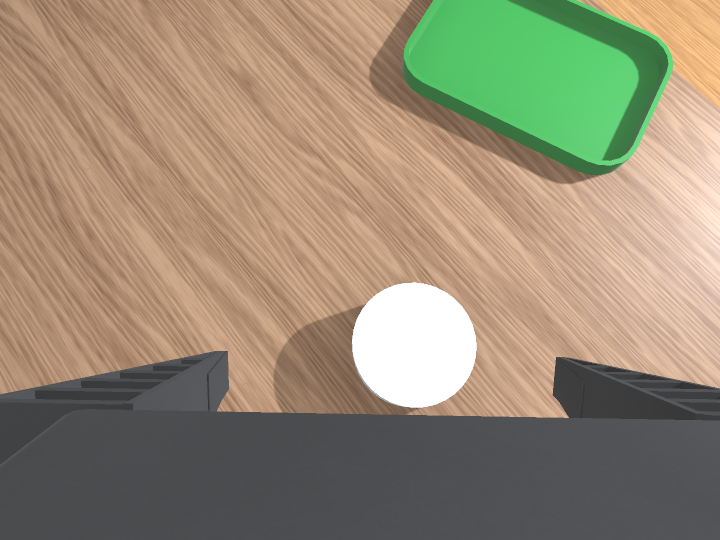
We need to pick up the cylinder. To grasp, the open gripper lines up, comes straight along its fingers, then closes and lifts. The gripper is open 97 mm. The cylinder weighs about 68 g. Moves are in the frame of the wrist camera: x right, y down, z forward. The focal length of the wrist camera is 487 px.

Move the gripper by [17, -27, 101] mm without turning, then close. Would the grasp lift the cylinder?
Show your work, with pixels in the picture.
Open fingertips: [315, 274] and [507, 278]
Their height above the table: 34 mm
Way in: clear.
Between the pads: nothing. They close 8 mm short of it.
Answer: No
